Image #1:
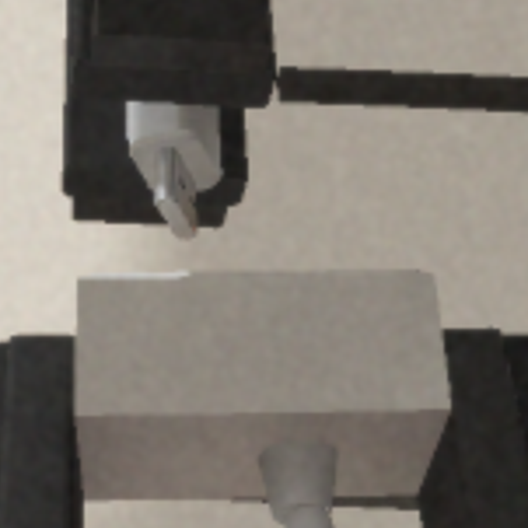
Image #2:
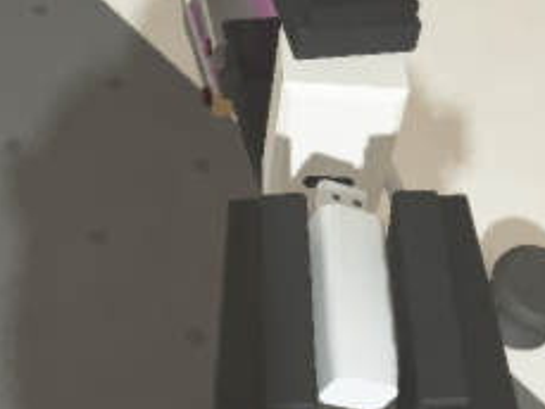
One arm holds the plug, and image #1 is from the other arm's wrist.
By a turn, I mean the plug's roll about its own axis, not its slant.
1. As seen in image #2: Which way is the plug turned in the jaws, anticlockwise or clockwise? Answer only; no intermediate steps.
Clockwise
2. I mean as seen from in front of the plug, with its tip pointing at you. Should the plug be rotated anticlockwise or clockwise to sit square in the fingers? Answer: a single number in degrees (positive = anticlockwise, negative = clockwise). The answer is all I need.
-25
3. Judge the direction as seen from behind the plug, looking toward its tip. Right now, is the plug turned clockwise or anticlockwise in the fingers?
Clockwise
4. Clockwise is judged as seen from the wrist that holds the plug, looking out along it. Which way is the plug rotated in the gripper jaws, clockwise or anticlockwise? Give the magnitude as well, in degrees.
Clockwise, 25°
